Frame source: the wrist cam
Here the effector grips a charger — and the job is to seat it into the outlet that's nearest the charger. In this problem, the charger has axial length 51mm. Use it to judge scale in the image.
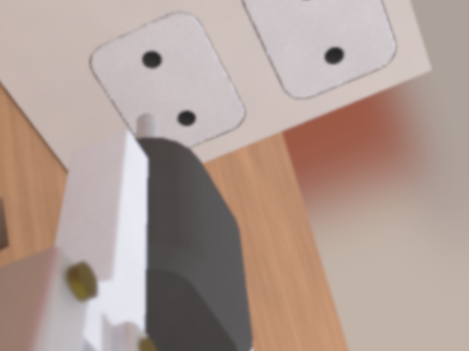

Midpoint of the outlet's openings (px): (169, 90)
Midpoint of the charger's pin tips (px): (167, 152)
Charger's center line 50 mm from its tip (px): (171, 326)
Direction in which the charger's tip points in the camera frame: [-0.05, -0.67, 0.74]
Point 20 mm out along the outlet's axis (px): (170, 136)
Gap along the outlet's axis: 30.3 mm
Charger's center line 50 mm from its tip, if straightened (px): (170, 326)
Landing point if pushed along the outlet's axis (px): (166, 79)
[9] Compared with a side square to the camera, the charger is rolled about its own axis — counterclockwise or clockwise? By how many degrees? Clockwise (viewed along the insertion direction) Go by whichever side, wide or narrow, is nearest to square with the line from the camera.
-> Counterclockwise, 26 degrees
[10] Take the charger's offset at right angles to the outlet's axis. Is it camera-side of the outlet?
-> Yes.
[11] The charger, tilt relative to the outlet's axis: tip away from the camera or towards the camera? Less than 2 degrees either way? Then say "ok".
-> ok
